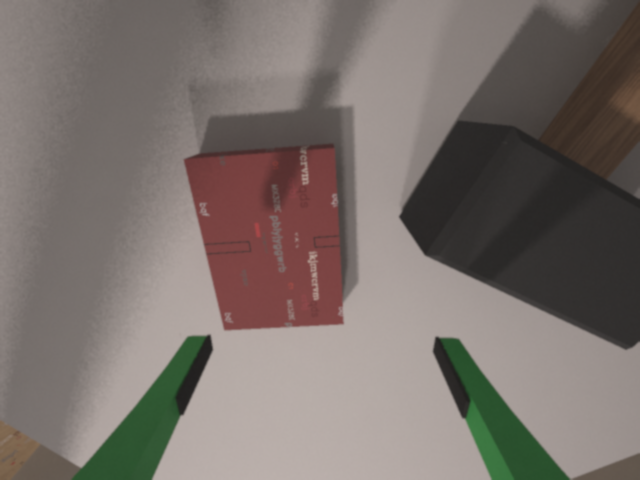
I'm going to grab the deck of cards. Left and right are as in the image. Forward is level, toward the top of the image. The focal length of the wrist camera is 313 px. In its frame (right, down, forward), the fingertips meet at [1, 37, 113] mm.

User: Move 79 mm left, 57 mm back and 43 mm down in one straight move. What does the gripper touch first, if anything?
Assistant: Nothing

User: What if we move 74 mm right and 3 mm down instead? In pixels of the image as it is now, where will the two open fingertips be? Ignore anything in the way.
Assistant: [415, 337] and [633, 339]

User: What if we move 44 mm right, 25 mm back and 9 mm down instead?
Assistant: [331, 375] and [524, 377]

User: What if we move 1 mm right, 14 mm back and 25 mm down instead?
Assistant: [237, 328] and [413, 330]

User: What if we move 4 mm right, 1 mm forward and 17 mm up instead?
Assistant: [208, 376] and [466, 378]
